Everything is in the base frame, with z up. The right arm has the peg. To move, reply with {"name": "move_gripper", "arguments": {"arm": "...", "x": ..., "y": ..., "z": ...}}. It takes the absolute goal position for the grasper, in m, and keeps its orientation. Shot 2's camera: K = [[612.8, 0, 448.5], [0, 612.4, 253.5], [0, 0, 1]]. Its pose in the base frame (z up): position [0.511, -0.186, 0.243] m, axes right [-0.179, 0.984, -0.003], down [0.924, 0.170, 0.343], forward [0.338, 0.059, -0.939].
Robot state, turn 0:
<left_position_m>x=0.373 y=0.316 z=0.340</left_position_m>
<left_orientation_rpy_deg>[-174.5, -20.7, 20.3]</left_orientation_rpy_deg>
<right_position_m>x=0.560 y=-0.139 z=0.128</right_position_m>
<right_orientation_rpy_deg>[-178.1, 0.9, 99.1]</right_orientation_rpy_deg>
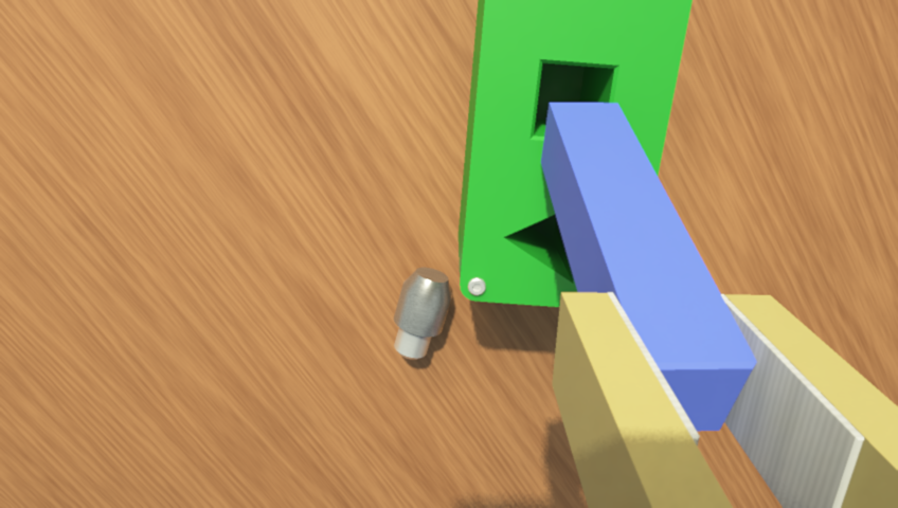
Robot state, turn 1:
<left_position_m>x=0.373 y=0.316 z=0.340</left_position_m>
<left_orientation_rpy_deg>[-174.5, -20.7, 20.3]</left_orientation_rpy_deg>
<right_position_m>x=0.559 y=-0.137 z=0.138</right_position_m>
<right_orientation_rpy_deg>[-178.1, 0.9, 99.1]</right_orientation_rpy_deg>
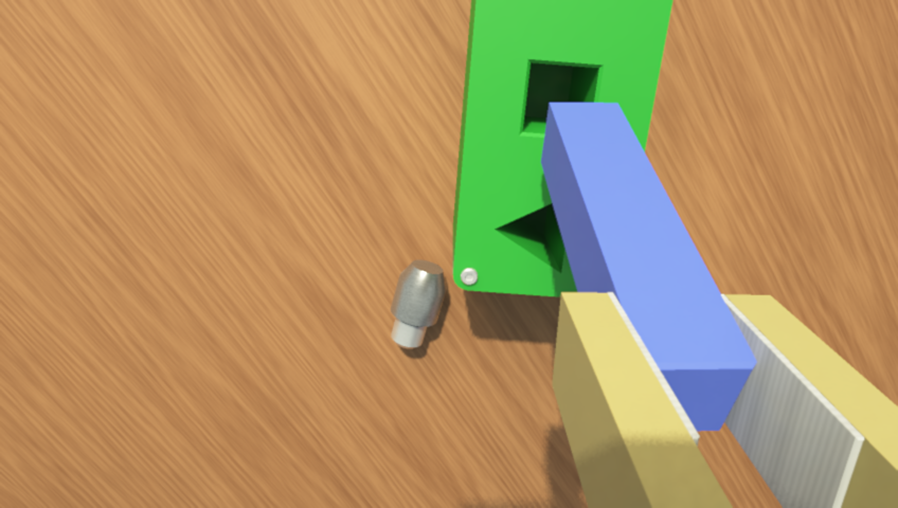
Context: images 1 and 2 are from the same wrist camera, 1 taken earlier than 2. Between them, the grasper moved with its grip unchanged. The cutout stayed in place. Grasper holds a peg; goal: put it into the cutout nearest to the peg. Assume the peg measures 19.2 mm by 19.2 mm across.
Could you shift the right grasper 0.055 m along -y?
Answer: {"name": "move_gripper", "arguments": {"arm": "right", "x": 0.559, "y": -0.192, "z": 0.138}}

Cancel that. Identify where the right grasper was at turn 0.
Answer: x=0.560 y=-0.139 z=0.128
